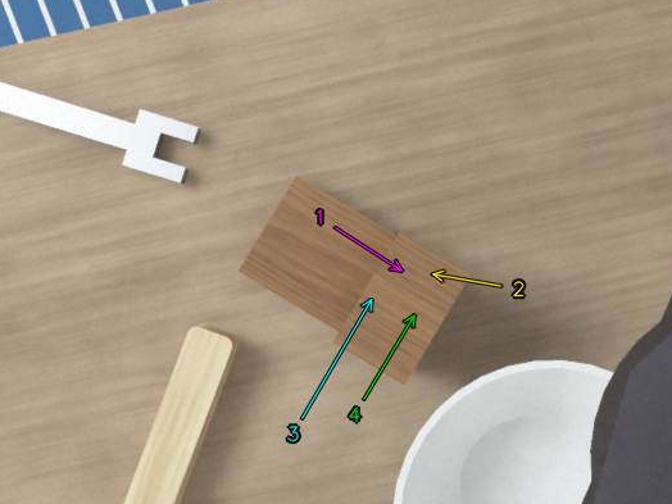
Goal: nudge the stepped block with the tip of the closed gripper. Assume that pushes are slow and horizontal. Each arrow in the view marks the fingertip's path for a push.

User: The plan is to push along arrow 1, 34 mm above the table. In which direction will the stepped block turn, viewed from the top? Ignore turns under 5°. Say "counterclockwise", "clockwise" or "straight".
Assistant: clockwise
